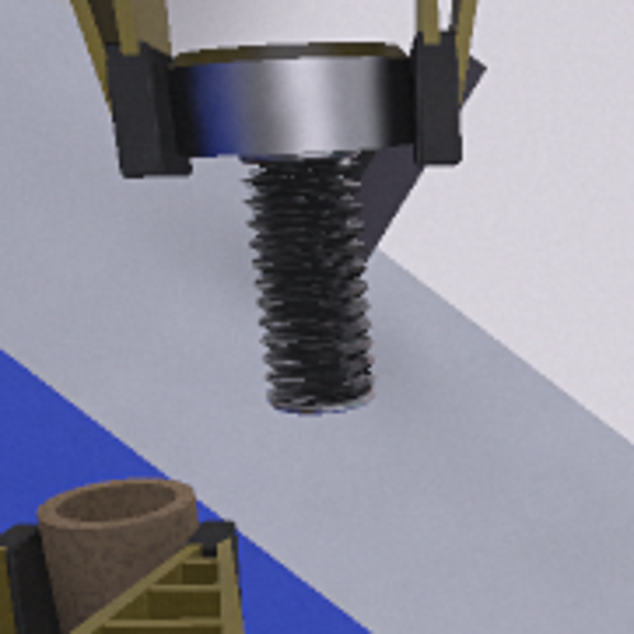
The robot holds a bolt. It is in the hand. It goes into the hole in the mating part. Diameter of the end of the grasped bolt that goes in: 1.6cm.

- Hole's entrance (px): (117, 501)
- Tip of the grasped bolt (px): (322, 399)
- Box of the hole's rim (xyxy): [56, 483, 176, 521]
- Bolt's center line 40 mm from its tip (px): (292, 90)
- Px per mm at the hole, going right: 7.3
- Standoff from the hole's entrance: 12 mm
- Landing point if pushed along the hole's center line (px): (329, 480)

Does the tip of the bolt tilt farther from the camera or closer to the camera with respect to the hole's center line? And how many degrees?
Farther, 2°
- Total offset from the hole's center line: 30 mm
